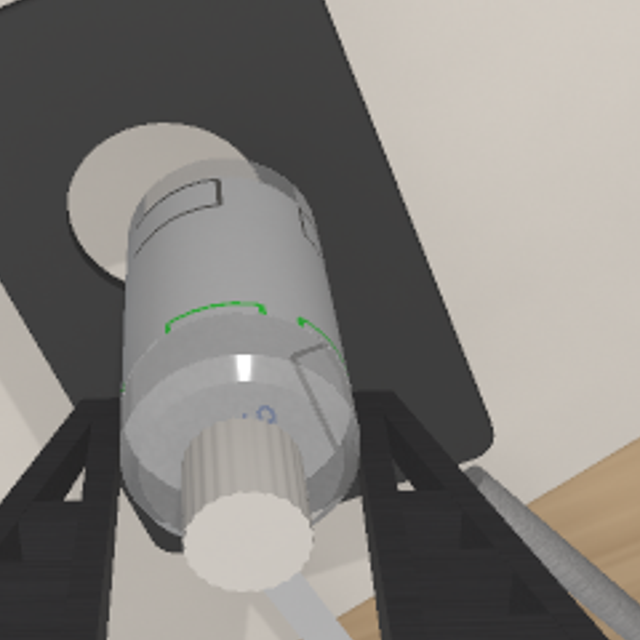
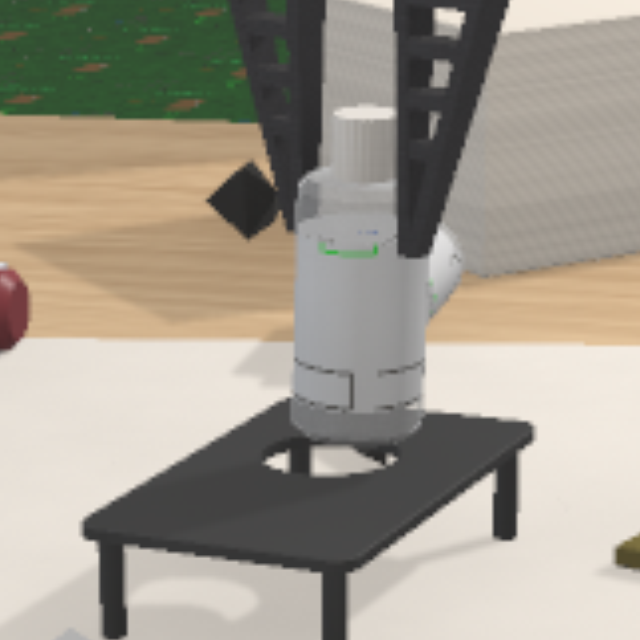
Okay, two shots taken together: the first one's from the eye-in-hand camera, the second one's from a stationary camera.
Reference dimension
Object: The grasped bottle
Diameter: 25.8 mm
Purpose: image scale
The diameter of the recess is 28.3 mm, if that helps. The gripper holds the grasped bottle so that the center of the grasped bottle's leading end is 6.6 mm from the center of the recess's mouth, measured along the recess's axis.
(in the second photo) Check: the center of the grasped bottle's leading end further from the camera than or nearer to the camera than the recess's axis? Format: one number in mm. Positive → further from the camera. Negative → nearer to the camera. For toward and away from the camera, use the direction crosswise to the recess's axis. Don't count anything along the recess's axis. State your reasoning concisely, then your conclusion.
The second photo: leading end at (356, 430), recess at (330, 453)
The first photo: leading end at (221, 236), recess at (166, 214)
Let g be the gap along the axis, d the offset away from the second photo's camera, and s the offset to the right in the second photo
s ≈ 5.3 mm
In the second photo it looks 4.6 mm out along the axis: 0.96 g + 0.29 d = 4.6
In the first photo it looks 7.7 mm across the axis (right is positive): -0.78 d + 0.62 s = 7.7
Solving: g = 6.5 mm, d = -5.7 mm
Final answer: -5.7

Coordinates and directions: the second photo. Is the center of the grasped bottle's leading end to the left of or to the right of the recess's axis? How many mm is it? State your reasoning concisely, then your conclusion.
Leading end at (356, 430), recess at (330, 453)
Gap along the axis ≈ 6.6 mm
Pushed straight in, it lands at (356, 461)
Its miss has a component of 26.3 px to the right
Scale that way ≈ 4.99 px/mm
Offset = 26.3 / 4.99 = 5.3 mm
Final answer: right, 5.3 mm

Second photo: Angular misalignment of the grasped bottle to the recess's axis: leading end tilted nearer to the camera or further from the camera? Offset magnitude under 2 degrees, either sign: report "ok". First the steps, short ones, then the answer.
If it were straight, the grasped bottle would be seen about 73° from end-on
It's seen about 72° from end-on
Its rear end leans 73 - 72 = 1° nearer to the camera, so its leading end points further from the camera
Final answer: ok

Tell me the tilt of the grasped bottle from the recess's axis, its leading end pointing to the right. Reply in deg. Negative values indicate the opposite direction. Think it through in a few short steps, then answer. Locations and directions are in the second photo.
Leading end at (356, 430)
50 mm back along its center line: (364, 179)
If it were straight, that would be at (356, 178)
The difference has a component of 8.1 px to the right
At about 5.24 px/mm, that's 8.1 / 5.24 = 1.5 mm
Its rear end leans asin(1.5 / 50) = 2° that way, so its leading end points to the left
Final answer: -2
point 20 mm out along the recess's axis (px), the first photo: (162, 288)
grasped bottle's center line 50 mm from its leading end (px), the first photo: (241, 463)
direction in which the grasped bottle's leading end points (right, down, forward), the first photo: [-0.05, -0.50, 0.87]
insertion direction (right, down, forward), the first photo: [-0.02, -0.51, 0.86]
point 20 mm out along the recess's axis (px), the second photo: (330, 357)
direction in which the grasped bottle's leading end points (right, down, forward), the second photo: [0.02, 0.89, 0.45]
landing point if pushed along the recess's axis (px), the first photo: (221, 214)
